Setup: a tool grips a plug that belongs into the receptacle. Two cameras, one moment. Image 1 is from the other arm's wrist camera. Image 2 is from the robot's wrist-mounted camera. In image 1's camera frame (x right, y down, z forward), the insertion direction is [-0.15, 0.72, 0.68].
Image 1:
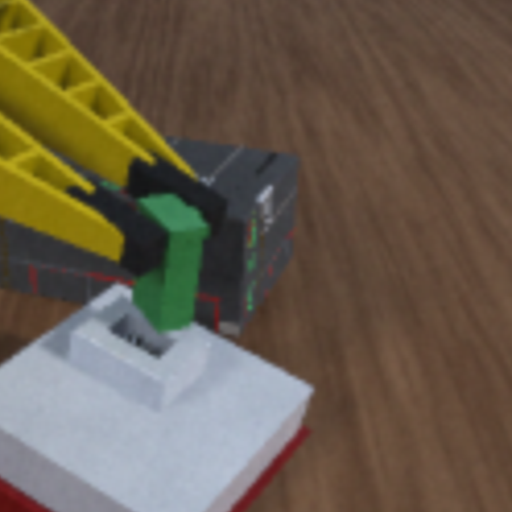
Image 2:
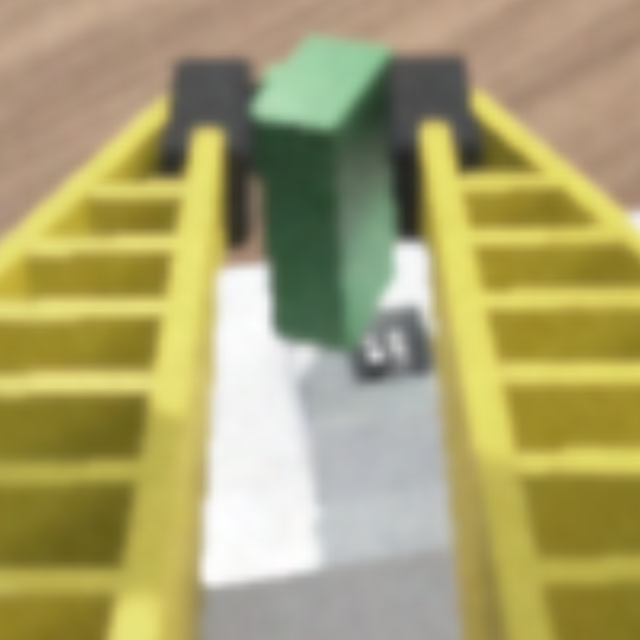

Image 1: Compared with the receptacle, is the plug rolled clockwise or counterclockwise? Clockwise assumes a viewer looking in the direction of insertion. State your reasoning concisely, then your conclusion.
Across its leading end, its midline runs from (144, 318) to (177, 312)
Matched to the receptacle, that would run from (151, 323) to (170, 307)
So it's rolled about 31° clockwise
Answer: clockwise

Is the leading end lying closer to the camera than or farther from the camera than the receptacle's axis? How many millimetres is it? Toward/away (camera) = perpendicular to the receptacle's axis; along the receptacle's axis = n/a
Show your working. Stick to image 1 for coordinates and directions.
Image 1: leading end at (161, 315), receptacle at (142, 335)
Image 2: leading end at (336, 309), receptacle at (388, 342)
Let g be the gap along the axis, d the offset away from image 1's camera, and s the offset to the right in image 1
s ≈ 2.5 mm
In image 1 it looks 4.3 mm out along the axis: 0.8 g + 0.61 d - 0.01 s = 4.3
In image 2 it looks 2.9 mm out along the axis: 0.86 g - 0.28 d + 0.43 s = 2.9
Solving: g = 3.1 mm, d = 3.0 mm
Answer: farther, 3.0 mm

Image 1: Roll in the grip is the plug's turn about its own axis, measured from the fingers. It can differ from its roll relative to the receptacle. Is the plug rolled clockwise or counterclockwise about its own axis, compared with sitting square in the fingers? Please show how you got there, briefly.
Across its leading end, its midline runs from (144, 318) to (177, 312)
Square in the fingers, that would run from (149, 322) to (172, 308)
So it's rolled about 23° clockwise
Answer: clockwise

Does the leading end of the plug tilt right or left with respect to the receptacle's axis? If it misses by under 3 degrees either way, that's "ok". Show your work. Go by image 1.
Leading end at (161, 315)
20 mm back along its center line: (172, 217)
If it were straight, that would be at (181, 221)
The difference has a component of 10.2 px left
At about 5.94 px/mm, that's 10.2 / 5.94 = 1.7 mm
Its rear end leans asin(1.7 / 20) = 5° that way, so its leading end points right
Answer: right

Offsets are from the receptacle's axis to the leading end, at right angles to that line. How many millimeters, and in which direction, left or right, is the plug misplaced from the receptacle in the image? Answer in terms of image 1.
2.5 mm, right

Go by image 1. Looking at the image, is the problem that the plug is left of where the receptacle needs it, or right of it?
It's right of it.

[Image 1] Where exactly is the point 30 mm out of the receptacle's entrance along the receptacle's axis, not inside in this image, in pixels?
(172, 191)

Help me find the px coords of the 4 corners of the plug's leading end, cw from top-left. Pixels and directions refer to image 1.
(131, 302), (163, 296), (191, 328), (158, 335)

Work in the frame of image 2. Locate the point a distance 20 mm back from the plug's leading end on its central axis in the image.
(321, 92)

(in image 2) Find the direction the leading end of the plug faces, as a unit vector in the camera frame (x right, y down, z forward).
[0.06, 0.88, 0.47]

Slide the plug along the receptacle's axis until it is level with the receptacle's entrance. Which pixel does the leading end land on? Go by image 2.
(339, 343)

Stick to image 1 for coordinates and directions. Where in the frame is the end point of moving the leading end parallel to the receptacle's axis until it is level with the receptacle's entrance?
(158, 328)
